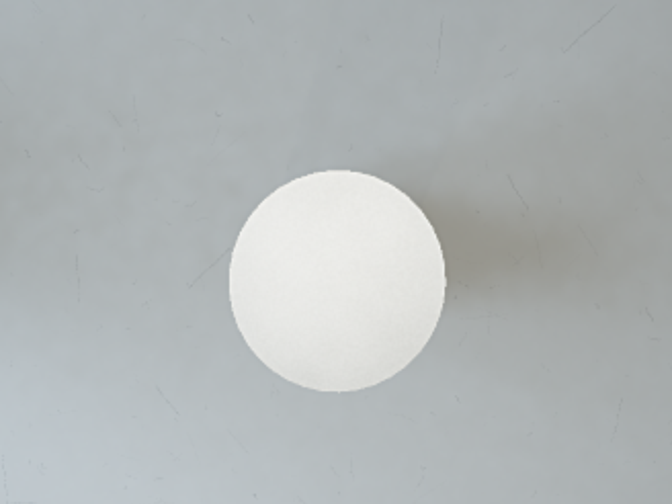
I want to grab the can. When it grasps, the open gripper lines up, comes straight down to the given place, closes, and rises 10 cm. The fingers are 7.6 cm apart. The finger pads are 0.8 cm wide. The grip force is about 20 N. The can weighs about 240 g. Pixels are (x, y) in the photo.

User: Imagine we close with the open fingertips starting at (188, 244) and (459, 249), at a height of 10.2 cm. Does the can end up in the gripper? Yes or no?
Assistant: Yes
